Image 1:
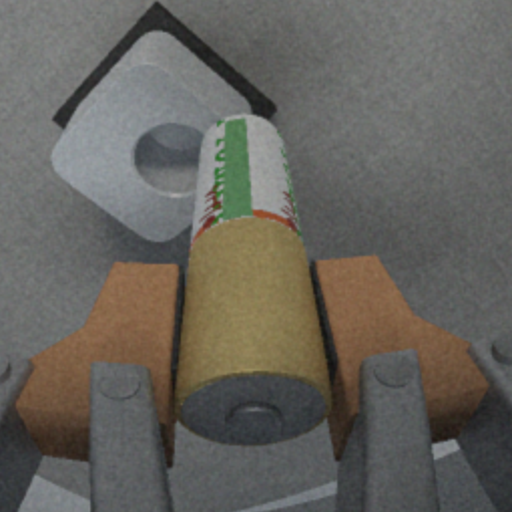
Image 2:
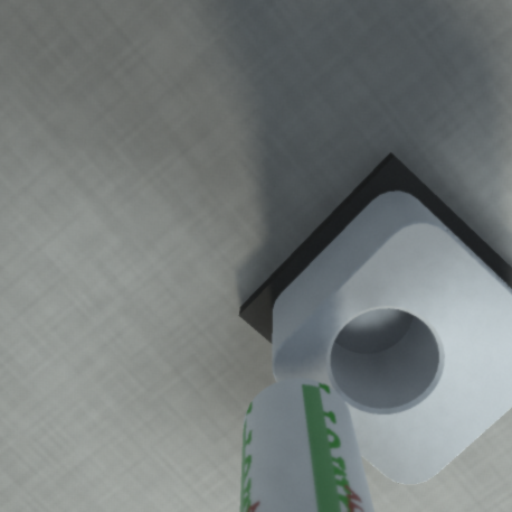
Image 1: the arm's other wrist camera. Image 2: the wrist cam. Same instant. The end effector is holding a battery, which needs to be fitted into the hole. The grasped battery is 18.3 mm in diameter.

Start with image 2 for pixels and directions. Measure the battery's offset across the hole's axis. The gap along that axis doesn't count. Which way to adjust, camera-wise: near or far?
Near.
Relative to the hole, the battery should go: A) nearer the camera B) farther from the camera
A
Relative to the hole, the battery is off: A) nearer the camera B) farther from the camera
B
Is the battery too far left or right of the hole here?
left
